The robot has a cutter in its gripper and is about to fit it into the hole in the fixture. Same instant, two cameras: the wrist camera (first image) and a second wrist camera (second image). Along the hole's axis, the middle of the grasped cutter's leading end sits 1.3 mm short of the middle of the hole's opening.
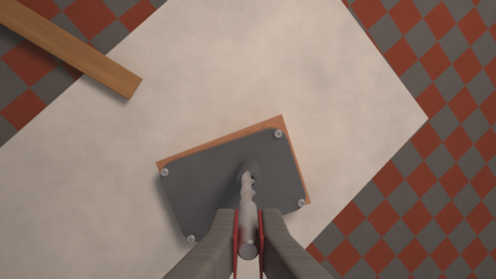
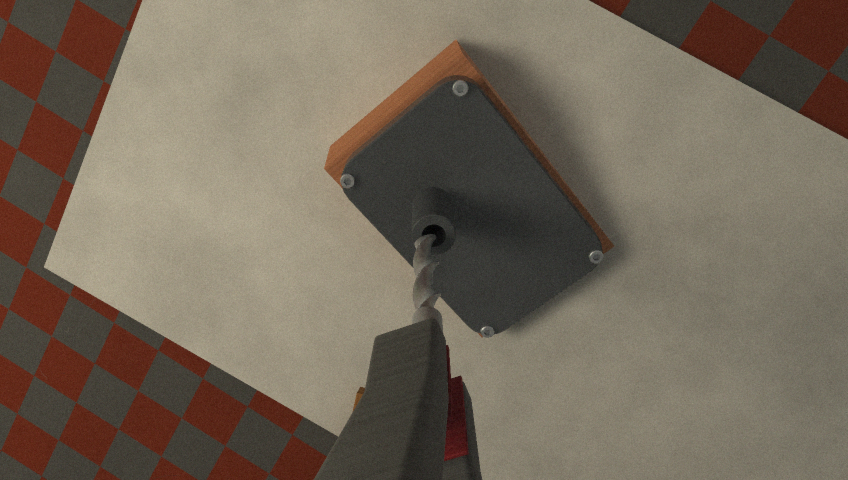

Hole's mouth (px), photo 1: (248, 180)
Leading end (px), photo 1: (248, 176)
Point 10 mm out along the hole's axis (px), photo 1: (248, 185)
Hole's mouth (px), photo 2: (433, 235)
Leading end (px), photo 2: (425, 240)
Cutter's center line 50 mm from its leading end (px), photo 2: (427, 309)
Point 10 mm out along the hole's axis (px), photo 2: (434, 247)
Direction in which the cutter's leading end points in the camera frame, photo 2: [-0.01, -0.41, 0.91]
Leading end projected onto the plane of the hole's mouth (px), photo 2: (425, 238)
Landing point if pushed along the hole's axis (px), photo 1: (248, 176)

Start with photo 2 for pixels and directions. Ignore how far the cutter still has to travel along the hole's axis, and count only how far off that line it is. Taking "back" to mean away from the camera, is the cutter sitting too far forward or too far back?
too far back

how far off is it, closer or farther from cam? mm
farther, 1.2 mm

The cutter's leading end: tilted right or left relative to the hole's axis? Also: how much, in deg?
0°

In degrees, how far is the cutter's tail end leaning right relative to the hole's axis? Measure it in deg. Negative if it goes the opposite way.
0

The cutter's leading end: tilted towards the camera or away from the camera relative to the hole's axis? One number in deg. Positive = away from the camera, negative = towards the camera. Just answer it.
0

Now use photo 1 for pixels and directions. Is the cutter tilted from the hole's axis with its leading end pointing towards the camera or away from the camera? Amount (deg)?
0°

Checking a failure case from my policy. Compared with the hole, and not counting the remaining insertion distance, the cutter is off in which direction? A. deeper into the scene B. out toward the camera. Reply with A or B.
B

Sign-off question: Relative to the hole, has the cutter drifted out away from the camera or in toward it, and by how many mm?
In toward the camera, 3.3 mm
